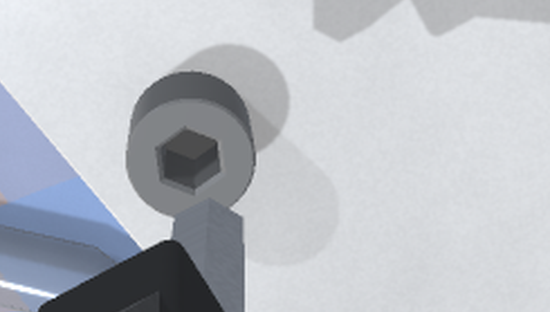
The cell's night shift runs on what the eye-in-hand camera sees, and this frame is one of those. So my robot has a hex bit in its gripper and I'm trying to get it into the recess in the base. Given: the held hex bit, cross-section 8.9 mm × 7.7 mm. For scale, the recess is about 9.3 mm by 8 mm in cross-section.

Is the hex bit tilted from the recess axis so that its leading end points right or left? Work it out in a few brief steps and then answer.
Leading end at (209, 232)
10 mm back along its center line: (205, 279)
If it were straight, that would be at (211, 281)
The difference has a component of 5.6 px left
At about 9.86 px/mm, that's 5.6 / 9.86 = 0.6 mm
Its back end leans asin(0.6 / 10) = 3° that way, so its leading end points right
=> right
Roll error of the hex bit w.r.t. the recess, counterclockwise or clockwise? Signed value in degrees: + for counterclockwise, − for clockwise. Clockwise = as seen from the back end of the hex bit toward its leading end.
-8
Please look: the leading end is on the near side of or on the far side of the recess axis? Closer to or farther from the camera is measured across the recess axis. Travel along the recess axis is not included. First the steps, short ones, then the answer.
Leading end at (209, 232), recess at (190, 161)
Gap along the axis ≈ 26.3 mm
Pushed straight in, it lands at (204, 138)
Its miss has a component of 22.2 px to the near side
Scale that way ≈ 6.73 px/mm
Offset = 22.2 / 6.73 = 3.3 mm
=> near side
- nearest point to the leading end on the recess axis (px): (192, 260)
